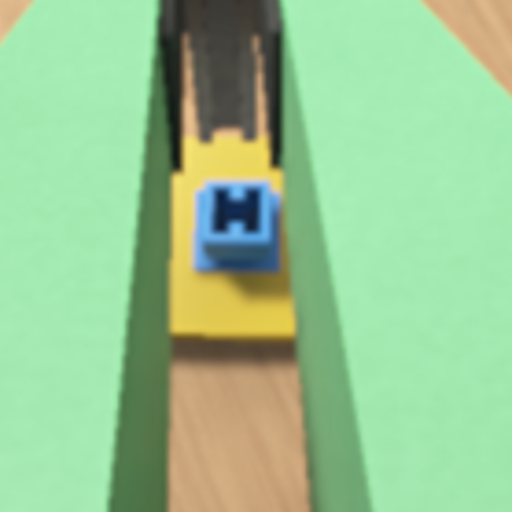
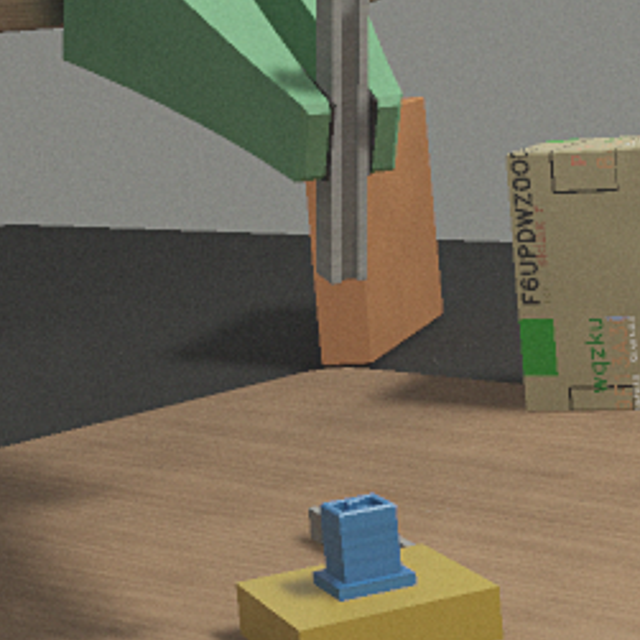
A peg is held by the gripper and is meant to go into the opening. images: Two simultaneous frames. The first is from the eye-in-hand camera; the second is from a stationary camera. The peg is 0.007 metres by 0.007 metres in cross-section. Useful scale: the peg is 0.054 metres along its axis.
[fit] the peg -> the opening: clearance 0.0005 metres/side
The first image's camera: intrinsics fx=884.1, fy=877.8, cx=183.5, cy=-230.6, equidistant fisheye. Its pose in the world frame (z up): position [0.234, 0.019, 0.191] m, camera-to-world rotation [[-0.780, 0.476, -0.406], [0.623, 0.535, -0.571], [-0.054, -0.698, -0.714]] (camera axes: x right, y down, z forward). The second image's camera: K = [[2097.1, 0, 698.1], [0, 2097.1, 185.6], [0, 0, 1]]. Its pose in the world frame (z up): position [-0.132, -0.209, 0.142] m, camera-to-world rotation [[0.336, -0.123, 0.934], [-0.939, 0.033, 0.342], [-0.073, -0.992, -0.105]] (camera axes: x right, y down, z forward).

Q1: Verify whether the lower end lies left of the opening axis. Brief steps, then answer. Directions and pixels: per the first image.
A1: Lower end at (227, 120), opening at (236, 210)
Gap along the axis ≈ 42.8 mm
Pushed straight in, it lands at (230, 212)
Its miss has a component of 6.7 px left
Scale that way ≈ 6.12 px/mm
Offset = 6.7 / 6.12 = 1.1 mm
=> yes
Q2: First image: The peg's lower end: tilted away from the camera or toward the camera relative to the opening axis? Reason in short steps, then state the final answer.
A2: Lower end at (227, 120)
20 mm back along its center line: (221, 17)
If it were straight, that would be at (224, 50)
The difference has a component of 35.7 px away from the camera
At about 8.42 px/mm, that's 35.7 / 8.42 = 4.2 mm
Its upper end leans asin(4.2 / 20) = 12° that way, so its lower end points toward the camera
=> toward
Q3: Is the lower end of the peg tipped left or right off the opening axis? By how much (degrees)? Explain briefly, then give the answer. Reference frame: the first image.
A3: Lower end at (227, 120)
20 mm back along its center line: (221, 17)
If it were straight, that would be at (224, 50)
The difference has a component of 2.8 px left
At about 9.67 px/mm, that's 2.8 / 9.67 = 0.3 mm
Its upper end leans asin(0.3 / 20) = 1° that way, so its lower end points right
=> right, 1 deg
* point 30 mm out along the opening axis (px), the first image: (236, 153)
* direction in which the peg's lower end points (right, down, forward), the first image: [0.07, 0.83, 0.55]
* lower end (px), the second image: (341, 277)
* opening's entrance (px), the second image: (357, 503)
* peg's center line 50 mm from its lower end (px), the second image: (342, 14)
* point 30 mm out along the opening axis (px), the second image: (342, 346)
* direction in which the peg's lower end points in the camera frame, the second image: [-0.05, 0.96, 0.28]
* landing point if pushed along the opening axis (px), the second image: (362, 502)
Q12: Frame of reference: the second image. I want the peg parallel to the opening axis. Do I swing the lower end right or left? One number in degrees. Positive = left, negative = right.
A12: -5
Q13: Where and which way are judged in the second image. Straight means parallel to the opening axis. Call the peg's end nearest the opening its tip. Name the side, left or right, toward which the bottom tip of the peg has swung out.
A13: left
